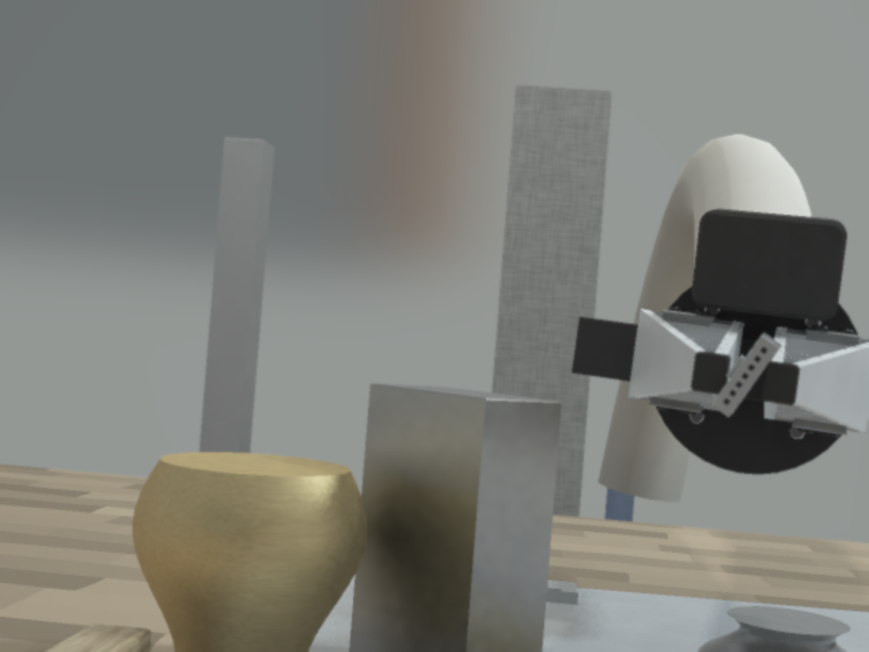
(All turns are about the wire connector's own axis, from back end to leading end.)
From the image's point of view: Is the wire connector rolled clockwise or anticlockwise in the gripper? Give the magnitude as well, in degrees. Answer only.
clockwise, 27 degrees

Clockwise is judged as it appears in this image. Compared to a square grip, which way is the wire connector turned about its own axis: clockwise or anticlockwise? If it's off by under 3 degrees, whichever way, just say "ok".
clockwise

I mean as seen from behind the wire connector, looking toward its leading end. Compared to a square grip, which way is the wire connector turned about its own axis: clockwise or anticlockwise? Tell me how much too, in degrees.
anticlockwise, 27 degrees
